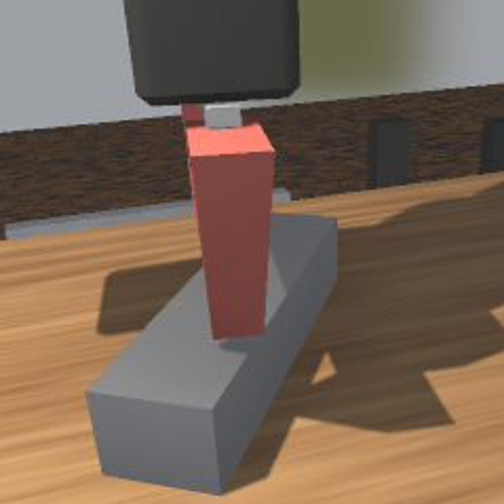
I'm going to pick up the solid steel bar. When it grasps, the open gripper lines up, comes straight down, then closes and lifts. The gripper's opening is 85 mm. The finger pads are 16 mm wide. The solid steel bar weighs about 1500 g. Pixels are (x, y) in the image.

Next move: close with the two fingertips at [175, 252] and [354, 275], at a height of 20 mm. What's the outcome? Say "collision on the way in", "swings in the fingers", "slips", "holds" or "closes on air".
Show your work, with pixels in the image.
Way in: clear.
The fingers overlap it by 11 mm from their tips.
Width at the pads: 41 mm
Once gripped, the pads press on it about 5° from head-on.
Weight: about 1500 g
Center of mass: [242, 321], 44 mm horizontally from the middle of where it's gripped
That's more twist than the pads can resist.
Answer: swings in the fingers
